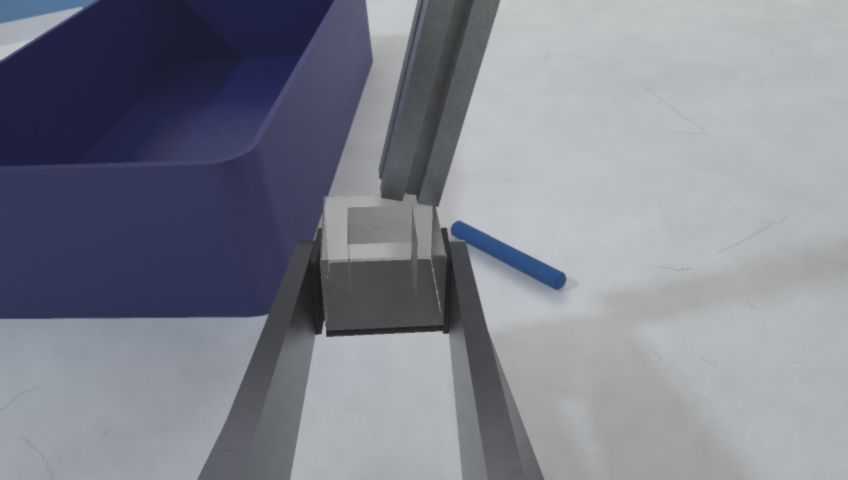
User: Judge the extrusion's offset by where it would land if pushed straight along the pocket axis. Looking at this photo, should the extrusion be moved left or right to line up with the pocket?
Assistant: It should be moved left.
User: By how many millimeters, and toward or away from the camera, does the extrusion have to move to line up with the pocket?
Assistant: 14.7 mm toward the camera.
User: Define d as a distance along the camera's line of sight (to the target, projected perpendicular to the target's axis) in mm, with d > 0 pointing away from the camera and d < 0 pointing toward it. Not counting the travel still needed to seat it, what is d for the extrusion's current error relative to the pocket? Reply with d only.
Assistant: 14.7
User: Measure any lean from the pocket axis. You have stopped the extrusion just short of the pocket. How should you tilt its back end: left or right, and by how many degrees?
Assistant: Left, 12°
